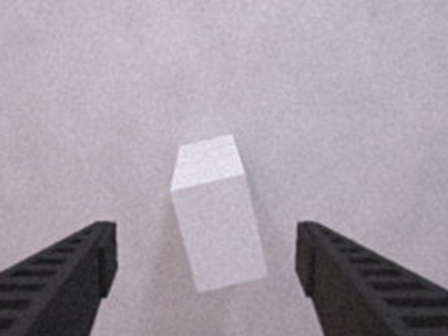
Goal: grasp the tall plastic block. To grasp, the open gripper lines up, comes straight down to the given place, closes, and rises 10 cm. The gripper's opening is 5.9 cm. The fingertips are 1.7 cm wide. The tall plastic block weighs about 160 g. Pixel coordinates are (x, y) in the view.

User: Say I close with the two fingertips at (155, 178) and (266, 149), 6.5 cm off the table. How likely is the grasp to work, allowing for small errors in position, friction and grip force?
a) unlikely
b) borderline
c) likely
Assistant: c
